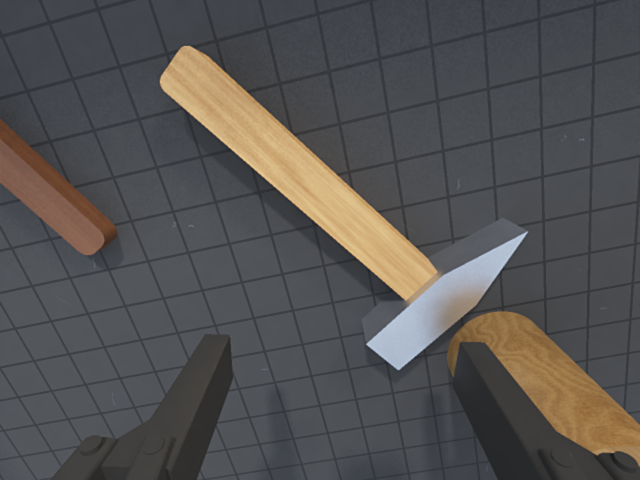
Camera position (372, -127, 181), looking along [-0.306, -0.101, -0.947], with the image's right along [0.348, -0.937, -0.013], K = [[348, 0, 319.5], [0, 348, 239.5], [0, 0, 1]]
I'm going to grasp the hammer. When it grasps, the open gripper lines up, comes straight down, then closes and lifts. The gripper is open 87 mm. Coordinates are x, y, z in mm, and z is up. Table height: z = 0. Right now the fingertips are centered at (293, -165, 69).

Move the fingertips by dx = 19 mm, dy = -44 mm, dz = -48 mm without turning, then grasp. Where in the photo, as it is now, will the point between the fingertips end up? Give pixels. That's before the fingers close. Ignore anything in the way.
(432, 297)

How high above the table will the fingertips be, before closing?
21 mm

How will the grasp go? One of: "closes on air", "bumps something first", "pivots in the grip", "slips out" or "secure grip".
secure grip

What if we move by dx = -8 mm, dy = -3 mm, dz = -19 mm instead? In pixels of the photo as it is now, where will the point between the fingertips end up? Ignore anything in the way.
(340, 349)

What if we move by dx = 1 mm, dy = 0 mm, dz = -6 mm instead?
(344, 348)

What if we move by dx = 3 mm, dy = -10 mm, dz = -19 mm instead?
(364, 334)

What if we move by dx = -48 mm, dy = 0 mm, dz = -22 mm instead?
(305, 409)

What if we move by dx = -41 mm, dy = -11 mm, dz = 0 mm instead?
(332, 444)

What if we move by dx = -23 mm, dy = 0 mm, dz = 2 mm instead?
(322, 408)

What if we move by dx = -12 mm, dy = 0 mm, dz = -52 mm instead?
(330, 316)

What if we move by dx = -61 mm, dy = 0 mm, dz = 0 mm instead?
(292, 469)
